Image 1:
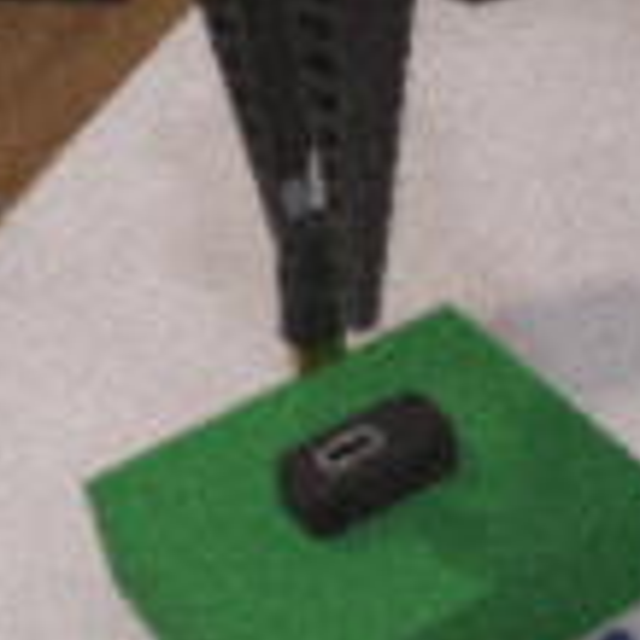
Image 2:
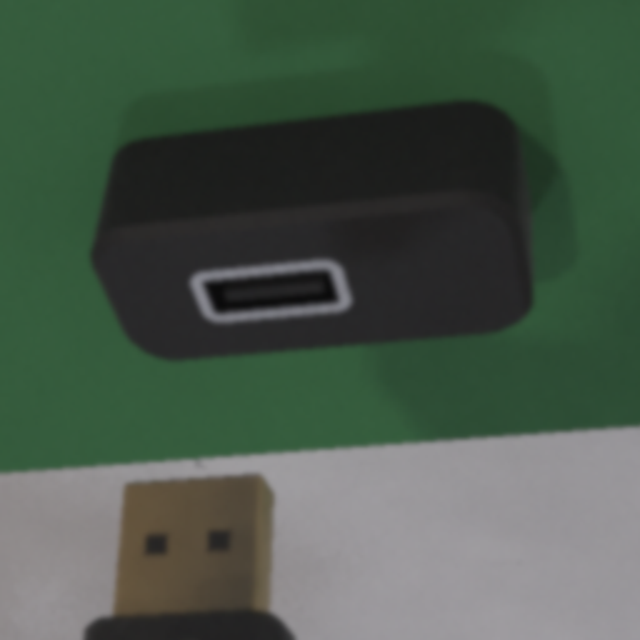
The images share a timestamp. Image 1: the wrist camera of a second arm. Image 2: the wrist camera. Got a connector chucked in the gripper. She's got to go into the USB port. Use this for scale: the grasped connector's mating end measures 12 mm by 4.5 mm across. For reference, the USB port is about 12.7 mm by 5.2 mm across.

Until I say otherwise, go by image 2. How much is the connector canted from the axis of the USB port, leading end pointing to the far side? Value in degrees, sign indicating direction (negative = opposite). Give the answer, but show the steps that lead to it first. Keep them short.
Leading end at (199, 486)
10 mm back along its center line: (192, 603)
If it were straight, that would be at (184, 591)
The difference has a component of 13.4 px to the far side
At about 6.4 px/mm, that's 13.4 / 6.4 = 2.1 mm
Its back end leans asin(2.1 / 10) = 12° that way, so its leading end points to the near side
Answer: -12
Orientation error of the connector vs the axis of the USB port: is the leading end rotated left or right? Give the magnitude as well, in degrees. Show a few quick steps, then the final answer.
Leading end at (199, 486)
10 mm back along its center line: (192, 603)
If it were straight, that would be at (184, 591)
The difference has a component of 8.8 px right
At about 12.53 px/mm, that's 8.8 / 12.53 = 0.7 mm
Its back end leans asin(0.7 / 10) = 4° that way, so its leading end points left
Answer: 4° left
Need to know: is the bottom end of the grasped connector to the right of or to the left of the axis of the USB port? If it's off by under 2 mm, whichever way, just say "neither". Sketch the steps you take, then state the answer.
Leading end at (199, 486), USB port at (271, 291)
Gap along the axis ≈ 24.6 mm
Pushed straight in, it lands at (230, 269)
Its miss has a component of 42.9 px left
Scale that way ≈ 10.58 px/mm
Offset = 42.9 / 10.58 = 4.1 mm
Answer: left
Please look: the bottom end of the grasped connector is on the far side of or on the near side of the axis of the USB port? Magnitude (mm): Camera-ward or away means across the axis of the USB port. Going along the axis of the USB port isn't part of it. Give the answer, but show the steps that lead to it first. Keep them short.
Image 2: leading end at (199, 486), USB port at (271, 291)
Image 1: leading end at (317, 362), USB port at (349, 448)
Let g be the gap along the axis, d the offset away from image 2's camera, and s the offset to the right in image 2
s ≈ -4.1 mm
In image 2 it looks 16.9 mm out along the axis: 0.75 g + 0.66 d + 0.01 s = 16.9
In image 1 it looks 19.0 mm out along the axis: 0.73 g - 0.68 d + 0.11 s = 19.0
Solving: g = 24.6 mm, d = -2.2 mm
Answer: 2.2 mm to the near side
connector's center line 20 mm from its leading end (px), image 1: (318, 301)
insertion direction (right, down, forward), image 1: [0.12, 0.62, 0.77]
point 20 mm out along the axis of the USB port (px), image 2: (250, 463)
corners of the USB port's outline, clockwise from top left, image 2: (200, 279), (330, 267), (341, 303), (214, 315)
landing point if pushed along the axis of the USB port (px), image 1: (329, 445)
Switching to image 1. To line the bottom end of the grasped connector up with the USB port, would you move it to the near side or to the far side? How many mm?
1.8 mm to the near side
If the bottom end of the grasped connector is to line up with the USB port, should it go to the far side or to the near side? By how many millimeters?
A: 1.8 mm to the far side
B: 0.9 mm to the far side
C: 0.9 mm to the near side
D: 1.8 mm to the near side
D
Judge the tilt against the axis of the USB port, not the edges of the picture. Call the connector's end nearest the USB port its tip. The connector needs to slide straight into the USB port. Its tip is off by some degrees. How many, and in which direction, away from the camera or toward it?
11 degrees, away from the camera.
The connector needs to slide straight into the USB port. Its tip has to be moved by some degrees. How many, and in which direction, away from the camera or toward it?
11 degrees, toward the camera.
